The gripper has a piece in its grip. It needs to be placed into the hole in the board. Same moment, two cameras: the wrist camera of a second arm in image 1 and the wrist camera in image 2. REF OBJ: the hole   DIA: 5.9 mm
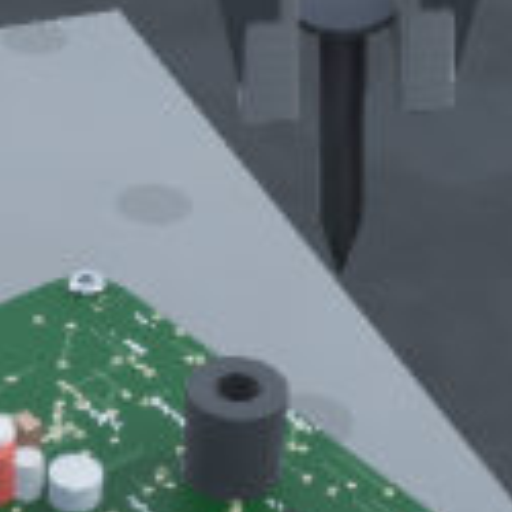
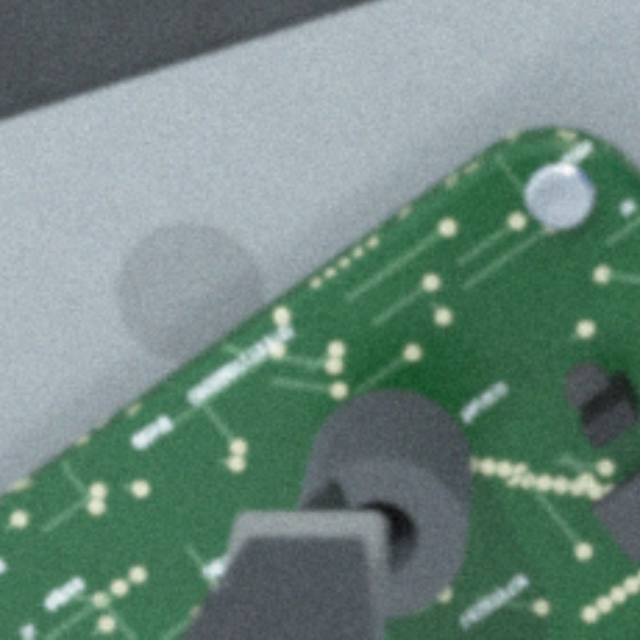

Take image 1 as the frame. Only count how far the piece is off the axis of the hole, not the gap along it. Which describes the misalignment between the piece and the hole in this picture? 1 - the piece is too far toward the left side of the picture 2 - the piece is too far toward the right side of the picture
2

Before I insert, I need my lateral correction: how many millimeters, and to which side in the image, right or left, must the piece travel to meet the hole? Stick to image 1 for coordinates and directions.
11 mm, left

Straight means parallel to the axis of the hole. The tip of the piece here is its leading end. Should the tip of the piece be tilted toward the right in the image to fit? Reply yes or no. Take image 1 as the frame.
no

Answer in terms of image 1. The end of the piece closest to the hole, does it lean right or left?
It leans right.

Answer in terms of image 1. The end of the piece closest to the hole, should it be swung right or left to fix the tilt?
It should be swung left.

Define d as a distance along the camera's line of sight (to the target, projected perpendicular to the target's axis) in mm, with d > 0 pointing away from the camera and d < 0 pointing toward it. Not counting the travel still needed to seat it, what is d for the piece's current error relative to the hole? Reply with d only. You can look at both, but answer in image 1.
4

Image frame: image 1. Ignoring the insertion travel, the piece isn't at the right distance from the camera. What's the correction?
Bring it closer to the camera.

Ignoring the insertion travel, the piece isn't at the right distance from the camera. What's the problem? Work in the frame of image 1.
It's too far from the camera.
